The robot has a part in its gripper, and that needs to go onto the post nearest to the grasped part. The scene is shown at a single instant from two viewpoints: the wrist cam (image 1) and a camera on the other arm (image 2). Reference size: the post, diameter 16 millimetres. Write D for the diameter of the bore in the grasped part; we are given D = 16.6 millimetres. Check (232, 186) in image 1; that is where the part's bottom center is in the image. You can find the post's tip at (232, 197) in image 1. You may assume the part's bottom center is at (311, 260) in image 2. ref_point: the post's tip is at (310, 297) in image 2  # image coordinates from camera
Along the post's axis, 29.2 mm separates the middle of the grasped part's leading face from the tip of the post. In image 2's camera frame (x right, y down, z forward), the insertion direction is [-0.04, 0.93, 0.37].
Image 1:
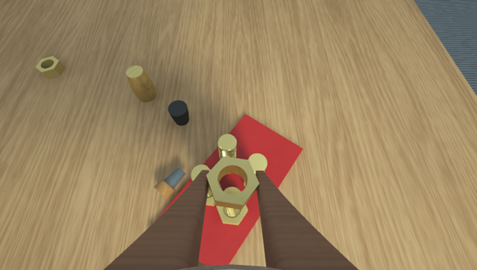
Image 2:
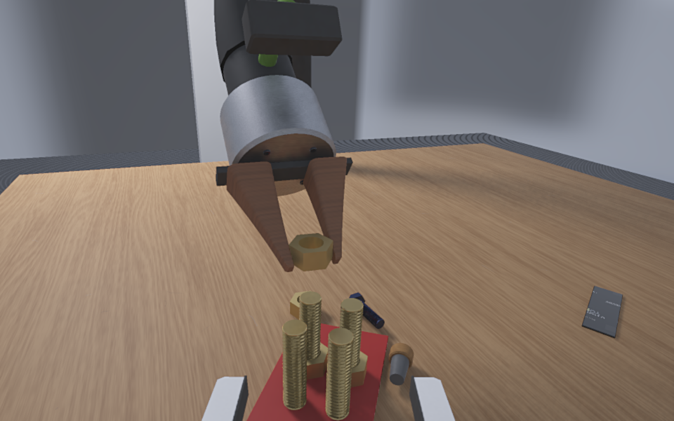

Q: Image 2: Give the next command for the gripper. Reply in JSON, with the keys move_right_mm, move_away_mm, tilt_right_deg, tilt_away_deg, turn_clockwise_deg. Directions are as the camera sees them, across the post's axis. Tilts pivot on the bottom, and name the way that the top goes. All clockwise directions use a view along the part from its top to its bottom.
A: {"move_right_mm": -0.1, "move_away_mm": 0.2, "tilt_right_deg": 1, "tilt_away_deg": 2, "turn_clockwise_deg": 0}
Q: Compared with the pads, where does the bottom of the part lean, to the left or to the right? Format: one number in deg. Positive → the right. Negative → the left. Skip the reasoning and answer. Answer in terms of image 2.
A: +1
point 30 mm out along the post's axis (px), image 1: (232, 186)
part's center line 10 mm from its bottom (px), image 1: (232, 181)
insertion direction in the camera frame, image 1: [0.00, 0.45, 0.89]
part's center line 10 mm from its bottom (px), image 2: (311, 247)
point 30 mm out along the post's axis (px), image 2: (310, 259)
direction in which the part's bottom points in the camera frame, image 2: [-0.03, 0.91, 0.40]
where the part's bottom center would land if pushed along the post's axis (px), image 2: (310, 297)
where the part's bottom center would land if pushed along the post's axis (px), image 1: (232, 196)
